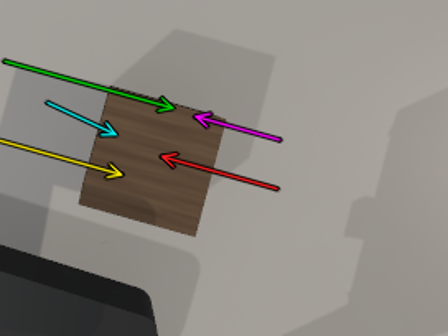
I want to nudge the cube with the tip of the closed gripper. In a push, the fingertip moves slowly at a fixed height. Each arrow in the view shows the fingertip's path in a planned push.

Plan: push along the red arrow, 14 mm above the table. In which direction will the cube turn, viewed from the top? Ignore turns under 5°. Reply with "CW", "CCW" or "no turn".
no turn
